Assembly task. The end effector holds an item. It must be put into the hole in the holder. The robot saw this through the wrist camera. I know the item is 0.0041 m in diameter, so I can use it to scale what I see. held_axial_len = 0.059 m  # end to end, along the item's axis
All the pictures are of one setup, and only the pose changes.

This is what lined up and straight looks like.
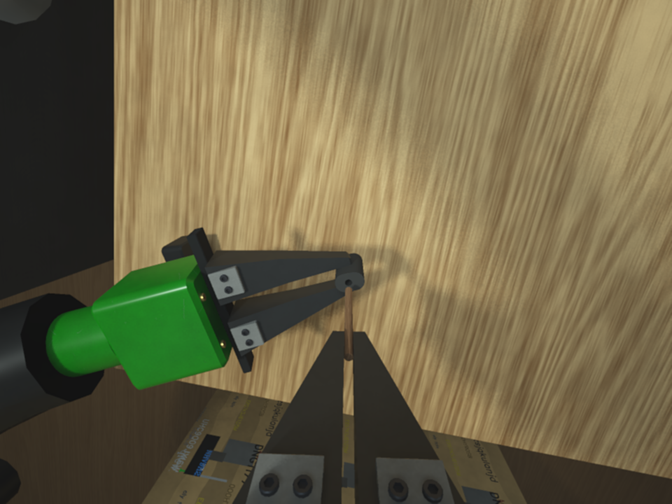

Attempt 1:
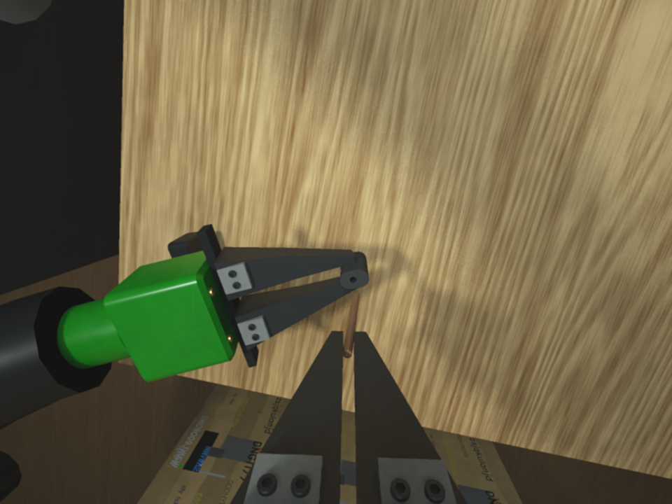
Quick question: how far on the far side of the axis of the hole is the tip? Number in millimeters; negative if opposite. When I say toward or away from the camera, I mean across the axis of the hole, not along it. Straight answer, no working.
2.9

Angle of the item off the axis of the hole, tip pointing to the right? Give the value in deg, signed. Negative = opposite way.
5
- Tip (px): x=356, y=295
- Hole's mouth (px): x=353, y=280
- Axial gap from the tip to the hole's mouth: 15.1 mm

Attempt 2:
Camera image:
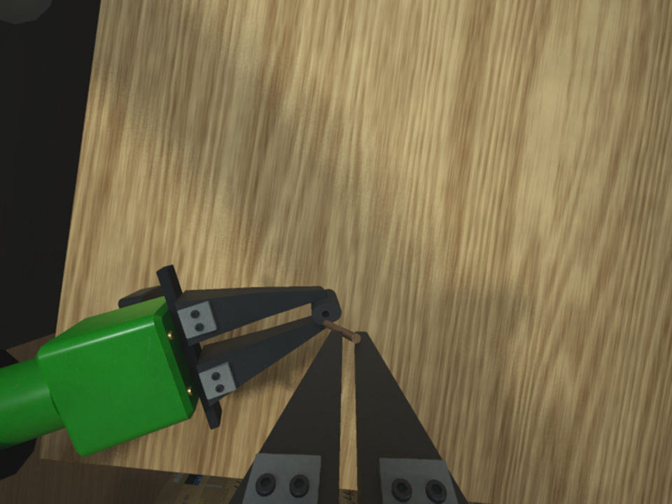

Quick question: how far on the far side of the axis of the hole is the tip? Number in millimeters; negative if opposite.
4.1

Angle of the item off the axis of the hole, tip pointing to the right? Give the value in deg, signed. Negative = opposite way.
-11
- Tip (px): x=326, y=323
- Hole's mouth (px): x=325, y=314
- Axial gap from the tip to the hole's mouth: 4.7 mm

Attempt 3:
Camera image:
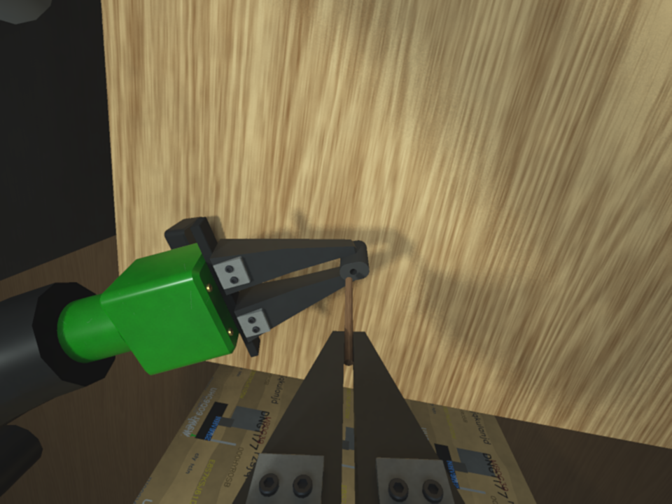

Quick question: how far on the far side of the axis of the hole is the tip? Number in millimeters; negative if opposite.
-2.7

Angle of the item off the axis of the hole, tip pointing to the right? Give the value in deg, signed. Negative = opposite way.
0
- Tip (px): x=349, y=279
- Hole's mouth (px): x=353, y=272
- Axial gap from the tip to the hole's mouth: 13.5 mm

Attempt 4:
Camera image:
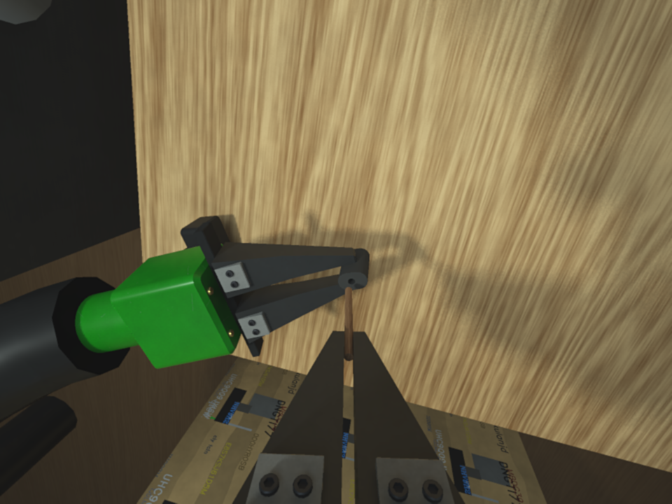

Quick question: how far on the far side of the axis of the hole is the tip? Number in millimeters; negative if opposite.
-0.4

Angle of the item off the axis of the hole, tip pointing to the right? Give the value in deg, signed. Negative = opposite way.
-5
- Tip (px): x=348, y=290
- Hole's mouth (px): x=351, y=281
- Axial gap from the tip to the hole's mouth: 9.8 mm

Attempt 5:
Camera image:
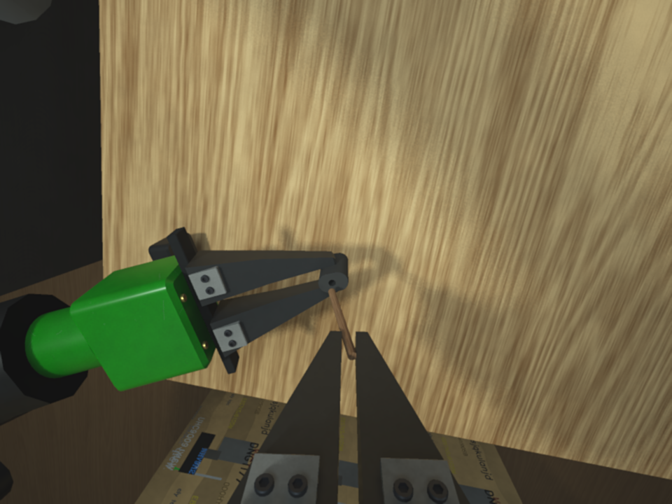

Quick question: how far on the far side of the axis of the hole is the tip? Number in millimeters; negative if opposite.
1.6

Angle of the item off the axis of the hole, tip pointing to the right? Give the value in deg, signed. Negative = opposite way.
-11
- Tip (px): x=331, y=291
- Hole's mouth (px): x=332, y=283
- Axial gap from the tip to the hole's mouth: 7.5 mm
